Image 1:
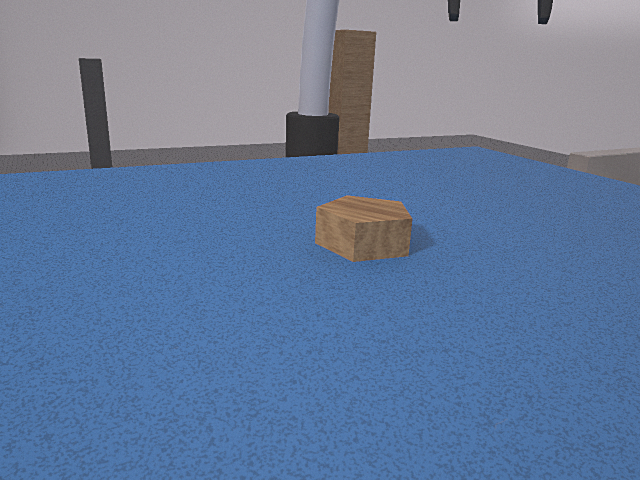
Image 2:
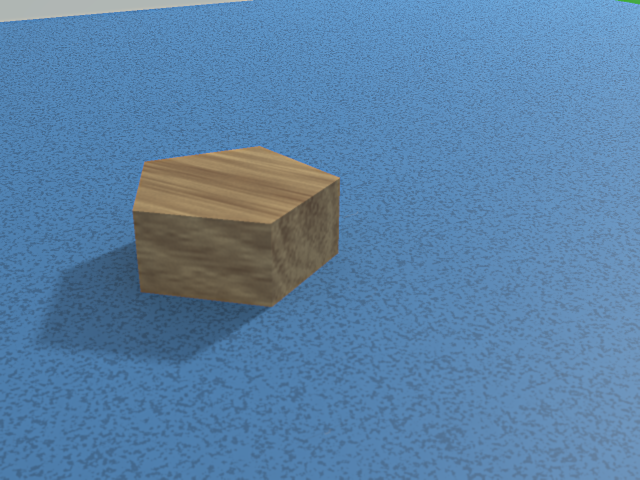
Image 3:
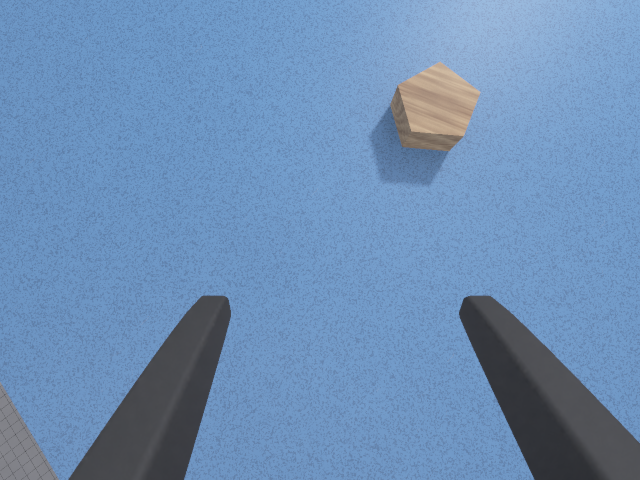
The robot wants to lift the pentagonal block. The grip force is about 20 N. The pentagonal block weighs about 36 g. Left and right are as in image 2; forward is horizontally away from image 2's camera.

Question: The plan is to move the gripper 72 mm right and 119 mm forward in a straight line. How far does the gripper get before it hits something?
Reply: All the way
